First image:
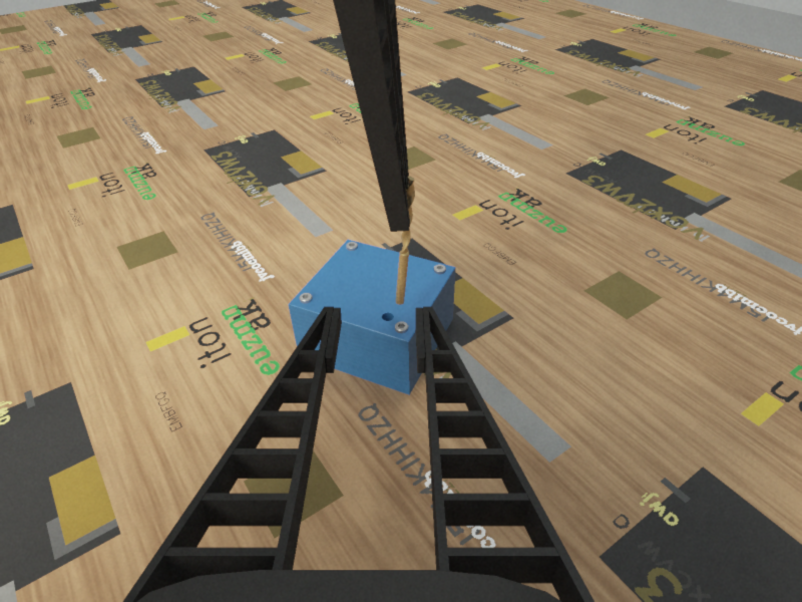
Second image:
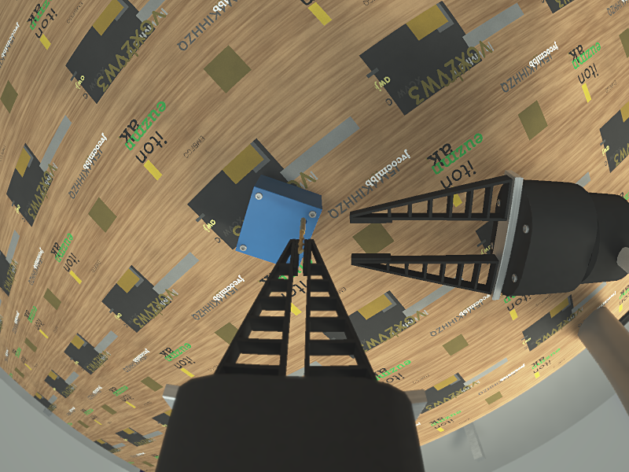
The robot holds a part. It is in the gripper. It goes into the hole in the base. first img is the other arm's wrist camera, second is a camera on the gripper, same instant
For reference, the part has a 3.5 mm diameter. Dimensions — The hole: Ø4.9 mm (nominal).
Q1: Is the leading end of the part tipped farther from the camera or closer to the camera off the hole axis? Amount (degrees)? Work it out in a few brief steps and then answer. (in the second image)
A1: Leading end at [303, 219]
50 mm back along its center line: [301, 248]
If it were straight, that would be at [300, 255]
The difference has a component of 7.4 px closer to the camera
At about 1.58 px/mm, that's 7.4 / 1.58 = 4.7 mm
Its tail end leans asin(4.7 / 50) = 5° that way, so its leading end points farther from the camera
Answer: 5° farther
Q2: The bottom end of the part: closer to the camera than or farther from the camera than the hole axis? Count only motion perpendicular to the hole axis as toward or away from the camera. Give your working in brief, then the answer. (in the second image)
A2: The second image: leading end at [303, 219], hole at [303, 221]
The first image: leading end at [399, 302], hole at [387, 316]
Let g be the gap along the axis, d the offset away from the second image's camera, and s the offset to the right in the second image
s ≈ -0.3 mm
In the second image it looks -1.4 mm out along the axis: 0.4 g + 0.91 d = -1.4
In the first image it looks 5.4 mm out along the axis: 0.74 g + 0.15 d - 0.66 s = 5.4
Solving: g = 8.1 mm, d = -5.1 mm
Answer: Closer
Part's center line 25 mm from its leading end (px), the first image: [404, 251]
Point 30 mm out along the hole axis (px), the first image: [384, 257]
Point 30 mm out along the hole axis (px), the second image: [302, 240]
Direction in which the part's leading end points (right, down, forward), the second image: [-0.01, -0.36, 0.93]
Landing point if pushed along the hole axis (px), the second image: [303, 215]
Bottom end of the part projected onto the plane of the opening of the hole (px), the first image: [400, 317]
